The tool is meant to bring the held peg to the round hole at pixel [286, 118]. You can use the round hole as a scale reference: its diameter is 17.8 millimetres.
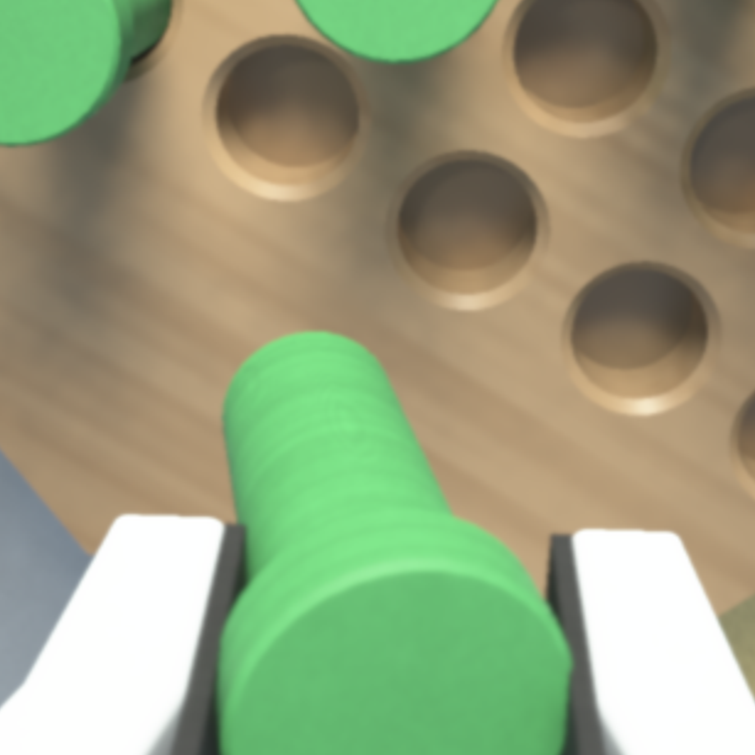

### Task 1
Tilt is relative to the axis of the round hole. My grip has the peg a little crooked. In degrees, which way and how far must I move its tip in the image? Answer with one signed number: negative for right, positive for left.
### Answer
-12°
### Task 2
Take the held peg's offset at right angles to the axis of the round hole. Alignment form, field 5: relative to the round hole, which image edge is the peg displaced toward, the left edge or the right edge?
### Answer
Right edge
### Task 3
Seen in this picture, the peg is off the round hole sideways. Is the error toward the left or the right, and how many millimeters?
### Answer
Toward the right, 5.9 mm
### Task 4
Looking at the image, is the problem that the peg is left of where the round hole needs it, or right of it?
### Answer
It's right of it.
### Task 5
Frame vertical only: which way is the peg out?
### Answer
Toward the bottom
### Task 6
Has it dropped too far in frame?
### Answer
Yes
